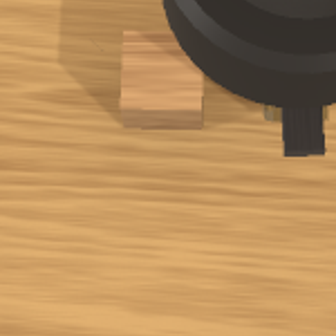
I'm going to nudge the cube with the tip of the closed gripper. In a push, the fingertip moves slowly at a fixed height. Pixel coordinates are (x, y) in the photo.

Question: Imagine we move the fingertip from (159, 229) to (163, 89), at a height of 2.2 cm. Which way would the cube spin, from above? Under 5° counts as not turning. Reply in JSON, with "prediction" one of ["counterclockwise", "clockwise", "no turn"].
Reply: {"prediction": "no turn"}
